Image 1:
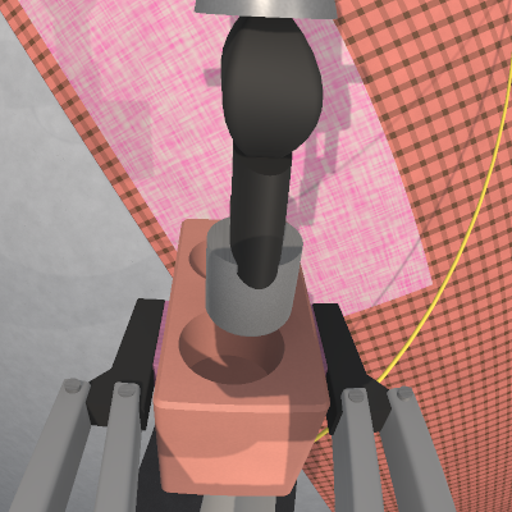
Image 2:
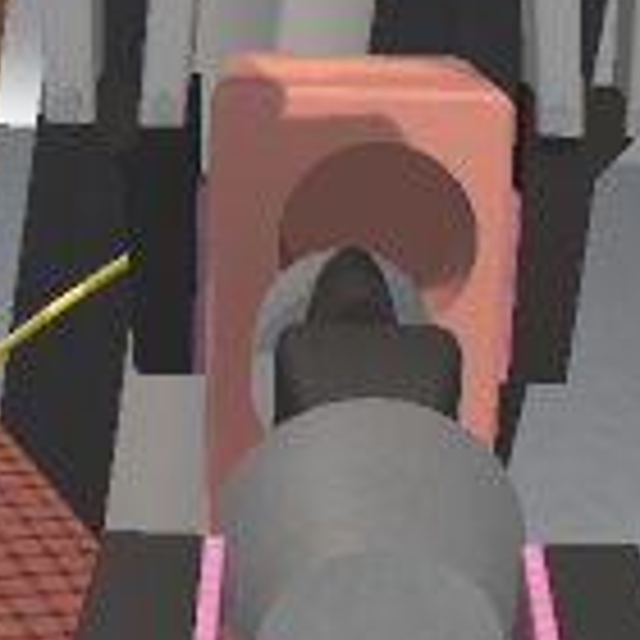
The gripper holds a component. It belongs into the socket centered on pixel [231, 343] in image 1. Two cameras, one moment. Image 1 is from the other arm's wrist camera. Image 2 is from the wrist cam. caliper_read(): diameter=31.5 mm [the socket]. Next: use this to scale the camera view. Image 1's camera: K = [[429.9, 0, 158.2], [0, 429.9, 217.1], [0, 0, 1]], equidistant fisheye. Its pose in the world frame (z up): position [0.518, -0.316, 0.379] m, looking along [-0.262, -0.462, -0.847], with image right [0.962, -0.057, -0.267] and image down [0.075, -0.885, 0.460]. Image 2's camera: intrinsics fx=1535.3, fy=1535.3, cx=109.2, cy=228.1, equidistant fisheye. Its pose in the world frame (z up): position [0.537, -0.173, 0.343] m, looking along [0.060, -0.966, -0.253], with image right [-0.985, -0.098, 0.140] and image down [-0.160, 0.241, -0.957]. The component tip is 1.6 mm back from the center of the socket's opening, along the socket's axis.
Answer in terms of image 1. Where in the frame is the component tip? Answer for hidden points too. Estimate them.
(248, 306)

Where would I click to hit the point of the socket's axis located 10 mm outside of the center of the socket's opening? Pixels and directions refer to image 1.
(234, 318)

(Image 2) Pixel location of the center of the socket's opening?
(378, 241)

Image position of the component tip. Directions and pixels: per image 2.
(342, 332)

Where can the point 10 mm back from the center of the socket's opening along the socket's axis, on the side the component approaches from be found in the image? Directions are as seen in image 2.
(382, 255)

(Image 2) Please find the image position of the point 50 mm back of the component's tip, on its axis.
(354, 435)

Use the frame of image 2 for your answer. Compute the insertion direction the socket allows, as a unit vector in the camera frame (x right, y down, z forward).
[0.12, -0.20, 0.97]

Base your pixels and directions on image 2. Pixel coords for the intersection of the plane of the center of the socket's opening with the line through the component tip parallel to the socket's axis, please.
(341, 330)

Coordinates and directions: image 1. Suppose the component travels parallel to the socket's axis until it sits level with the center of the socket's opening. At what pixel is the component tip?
(247, 310)

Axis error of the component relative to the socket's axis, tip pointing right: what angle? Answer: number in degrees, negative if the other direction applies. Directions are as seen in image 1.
0

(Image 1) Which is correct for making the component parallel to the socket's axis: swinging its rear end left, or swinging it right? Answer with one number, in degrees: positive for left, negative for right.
0

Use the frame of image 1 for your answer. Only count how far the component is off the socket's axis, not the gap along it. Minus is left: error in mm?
3.8 mm

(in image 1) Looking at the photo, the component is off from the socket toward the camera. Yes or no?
No
